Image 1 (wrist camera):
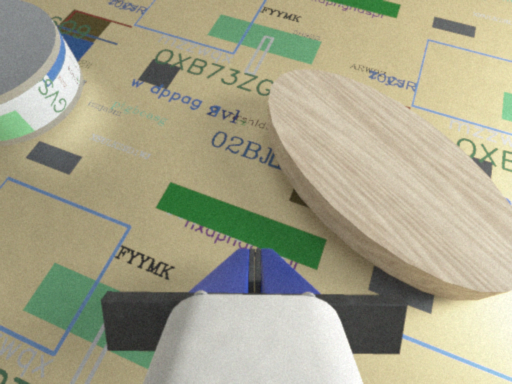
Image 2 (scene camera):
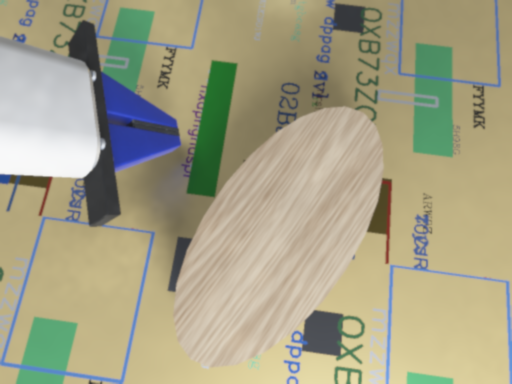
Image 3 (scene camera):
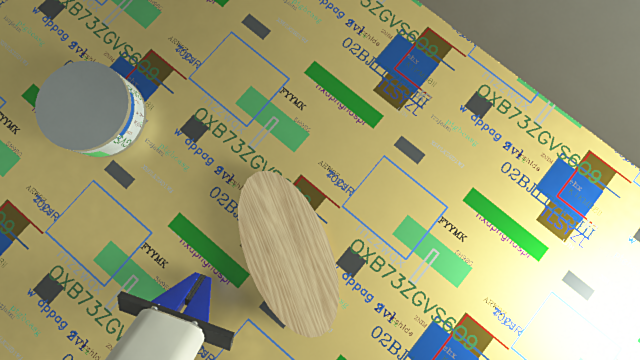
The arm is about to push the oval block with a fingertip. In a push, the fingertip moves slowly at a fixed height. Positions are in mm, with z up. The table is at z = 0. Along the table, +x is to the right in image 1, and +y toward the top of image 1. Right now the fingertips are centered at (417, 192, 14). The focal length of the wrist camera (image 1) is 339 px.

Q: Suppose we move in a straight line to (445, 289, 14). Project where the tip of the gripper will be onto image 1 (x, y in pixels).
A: (302, 96)

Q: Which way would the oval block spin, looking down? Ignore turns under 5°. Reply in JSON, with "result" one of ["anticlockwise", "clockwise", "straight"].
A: {"result": "clockwise"}
